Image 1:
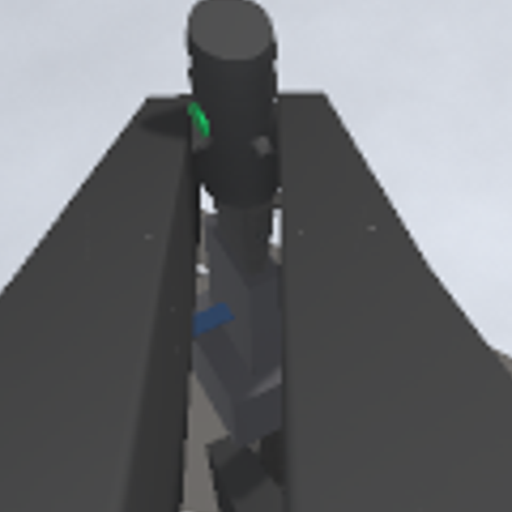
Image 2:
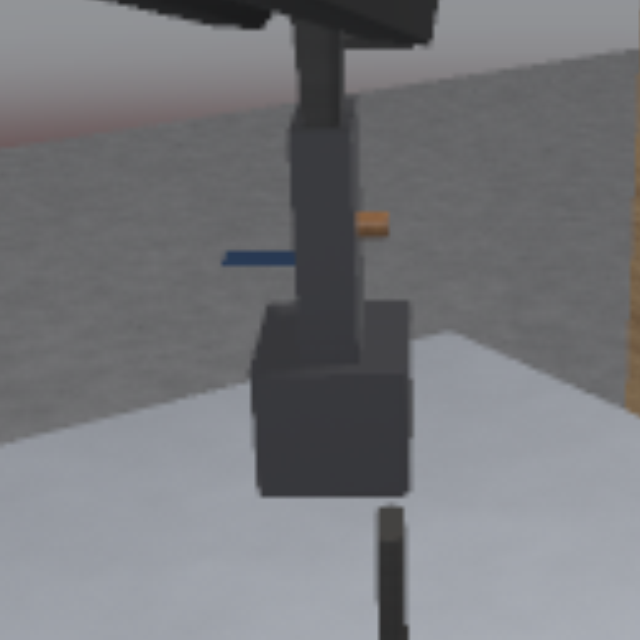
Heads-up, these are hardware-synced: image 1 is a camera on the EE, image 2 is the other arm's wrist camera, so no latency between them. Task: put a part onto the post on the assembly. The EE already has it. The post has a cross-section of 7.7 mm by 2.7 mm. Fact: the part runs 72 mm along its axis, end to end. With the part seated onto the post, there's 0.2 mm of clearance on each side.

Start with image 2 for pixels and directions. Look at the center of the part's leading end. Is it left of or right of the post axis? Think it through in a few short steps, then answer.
Leading end at [339, 454], post at [390, 523]
Gap along the axis ≈ 8.3 mm
Pushed straight on, it lands at [342, 532]
Its miss has a component of 48.1 px left
Scale that way ≈ 10.32 px/mm
Offset = 48.1 / 10.32 = 4.7 mm
=> Left
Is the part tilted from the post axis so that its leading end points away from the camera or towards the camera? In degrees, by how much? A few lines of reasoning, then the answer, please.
Leading end at [339, 454]
30 mm back along its center line: [325, 137]
If it were straight, that would be at [325, 137]
The difference has a component of 0.0 px towards the camera
At about 2.98 px/mm, that's 0.0 / 2.98 = 0.0 mm
Its back end leans asin(0.0 / 30) = 0° that way
=> 0°
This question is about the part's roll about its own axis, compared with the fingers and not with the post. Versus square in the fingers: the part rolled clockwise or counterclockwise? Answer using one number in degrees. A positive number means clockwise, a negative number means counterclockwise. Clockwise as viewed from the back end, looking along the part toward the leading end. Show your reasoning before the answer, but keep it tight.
Across its leading end, its midline runs from [266, 455] to [411, 454]
Square in the fingers, that would run from [276, 441] to [403, 468]
So it's rolled about 27° counterclockwise
=> -27
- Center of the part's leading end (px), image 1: [250, 379]
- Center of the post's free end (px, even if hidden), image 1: [273, 387]
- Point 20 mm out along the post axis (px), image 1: [270, 310]
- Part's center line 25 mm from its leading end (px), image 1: [244, 277]
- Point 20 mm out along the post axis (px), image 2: [384, 329]
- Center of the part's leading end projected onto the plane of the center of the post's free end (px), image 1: [252, 410]
